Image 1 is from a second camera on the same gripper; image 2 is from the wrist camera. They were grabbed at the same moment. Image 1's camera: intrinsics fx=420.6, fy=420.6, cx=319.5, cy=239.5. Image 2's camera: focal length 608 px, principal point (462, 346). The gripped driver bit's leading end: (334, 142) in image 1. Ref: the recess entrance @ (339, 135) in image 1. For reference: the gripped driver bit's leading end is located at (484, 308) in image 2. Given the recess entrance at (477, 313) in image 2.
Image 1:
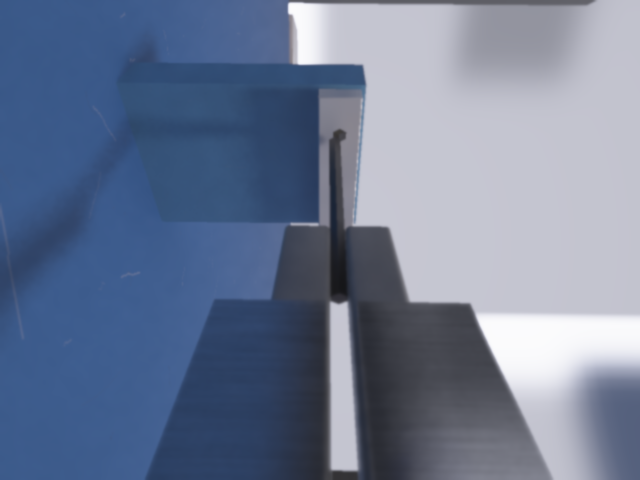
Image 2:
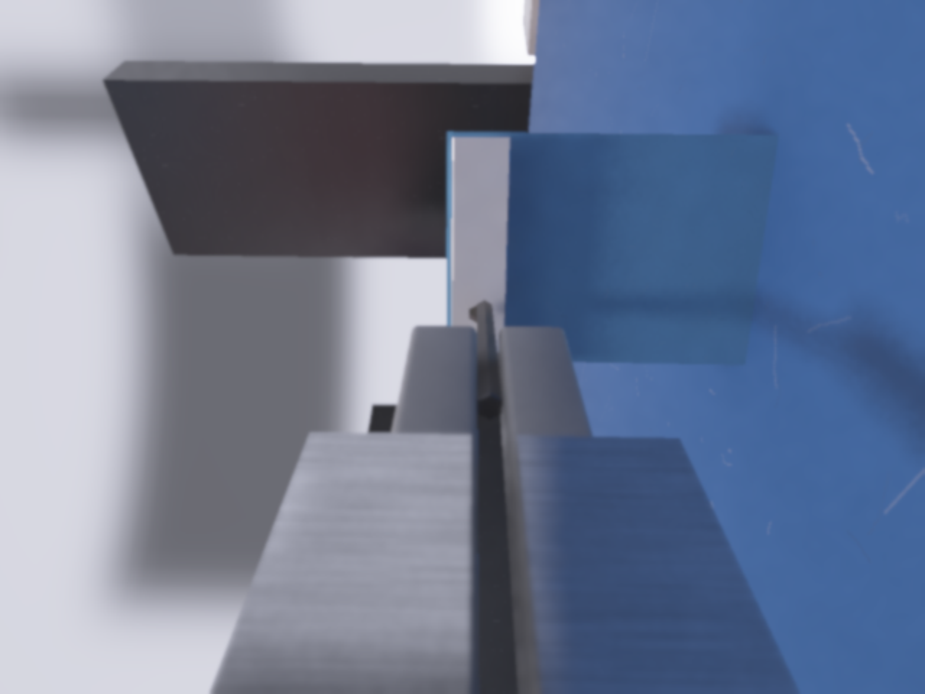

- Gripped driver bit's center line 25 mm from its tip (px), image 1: (335, 177)
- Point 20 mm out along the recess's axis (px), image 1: (340, 162)
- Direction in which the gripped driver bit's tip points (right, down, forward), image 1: [0.01, -0.68, 0.73]
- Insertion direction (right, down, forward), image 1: [0.02, -0.68, 0.73]
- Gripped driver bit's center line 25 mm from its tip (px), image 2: (485, 328)
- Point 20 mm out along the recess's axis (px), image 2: (478, 330)
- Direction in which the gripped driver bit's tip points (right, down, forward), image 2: [0.02, -0.28, 0.96]
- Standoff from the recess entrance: 1 mm
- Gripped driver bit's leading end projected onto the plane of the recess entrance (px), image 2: (484, 307)
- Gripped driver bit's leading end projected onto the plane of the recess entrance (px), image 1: (334, 140)

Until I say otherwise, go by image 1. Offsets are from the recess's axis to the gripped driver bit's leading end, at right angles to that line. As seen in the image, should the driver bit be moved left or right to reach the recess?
Right

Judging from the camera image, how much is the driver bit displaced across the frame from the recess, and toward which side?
2 mm toward the left

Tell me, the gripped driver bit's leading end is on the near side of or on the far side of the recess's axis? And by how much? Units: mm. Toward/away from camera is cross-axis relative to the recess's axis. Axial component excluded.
Far side, 2 mm

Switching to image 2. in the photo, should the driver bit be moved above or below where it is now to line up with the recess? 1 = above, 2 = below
2

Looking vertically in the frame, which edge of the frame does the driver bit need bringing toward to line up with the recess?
The bottom edge
